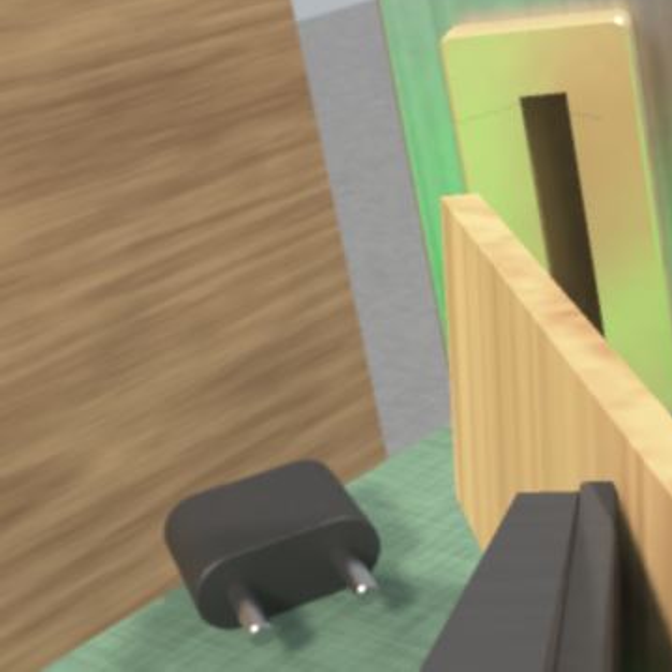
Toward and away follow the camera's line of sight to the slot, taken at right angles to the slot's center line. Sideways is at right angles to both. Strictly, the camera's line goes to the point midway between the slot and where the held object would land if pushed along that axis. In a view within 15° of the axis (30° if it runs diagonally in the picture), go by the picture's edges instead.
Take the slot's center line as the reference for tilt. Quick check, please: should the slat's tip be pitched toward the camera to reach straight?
Yes

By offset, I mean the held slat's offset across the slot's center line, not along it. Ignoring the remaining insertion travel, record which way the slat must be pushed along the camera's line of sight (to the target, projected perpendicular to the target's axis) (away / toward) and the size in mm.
Toward, 5 mm

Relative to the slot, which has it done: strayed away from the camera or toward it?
away

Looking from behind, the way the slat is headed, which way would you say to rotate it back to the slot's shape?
Counterclockwise.

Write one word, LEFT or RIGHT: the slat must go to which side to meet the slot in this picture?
RIGHT

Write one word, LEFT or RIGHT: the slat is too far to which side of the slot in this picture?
LEFT

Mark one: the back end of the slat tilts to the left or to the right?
right

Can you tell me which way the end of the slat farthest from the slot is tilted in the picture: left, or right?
Right

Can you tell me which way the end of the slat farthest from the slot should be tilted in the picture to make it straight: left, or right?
Left
